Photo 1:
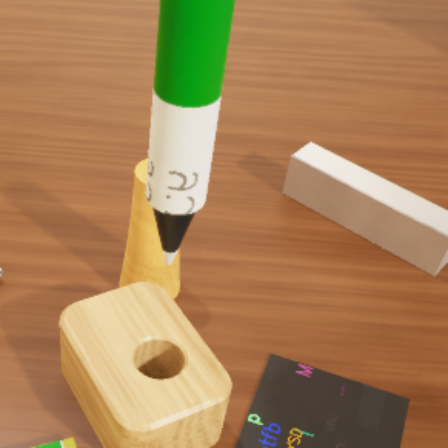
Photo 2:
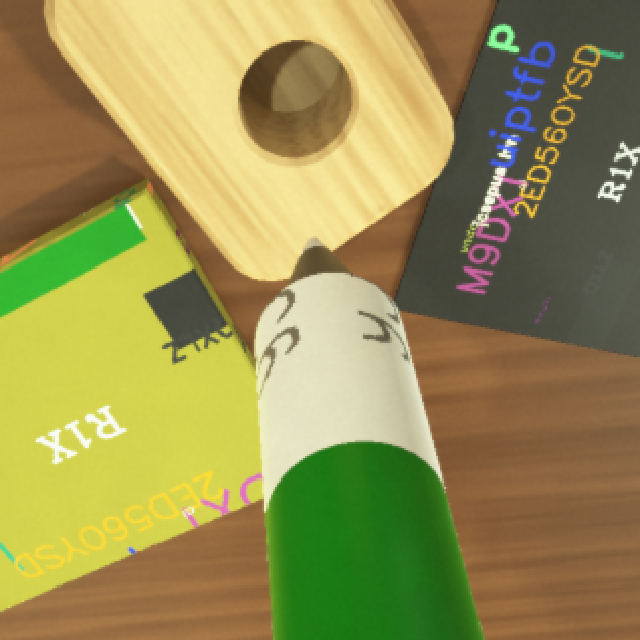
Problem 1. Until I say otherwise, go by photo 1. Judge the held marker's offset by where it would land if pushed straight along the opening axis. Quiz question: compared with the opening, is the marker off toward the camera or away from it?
Toward it

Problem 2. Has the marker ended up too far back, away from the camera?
No

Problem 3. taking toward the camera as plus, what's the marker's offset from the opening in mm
+2 mm
